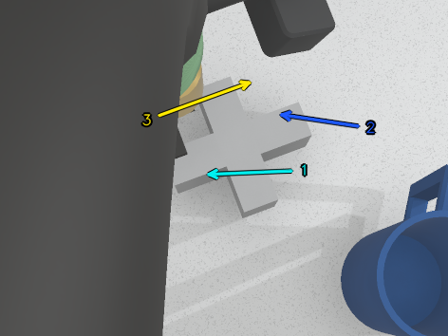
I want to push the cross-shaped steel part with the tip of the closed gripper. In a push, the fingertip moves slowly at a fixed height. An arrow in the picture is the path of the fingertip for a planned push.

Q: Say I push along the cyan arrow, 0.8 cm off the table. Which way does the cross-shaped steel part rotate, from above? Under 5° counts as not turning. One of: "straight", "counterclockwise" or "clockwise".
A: clockwise
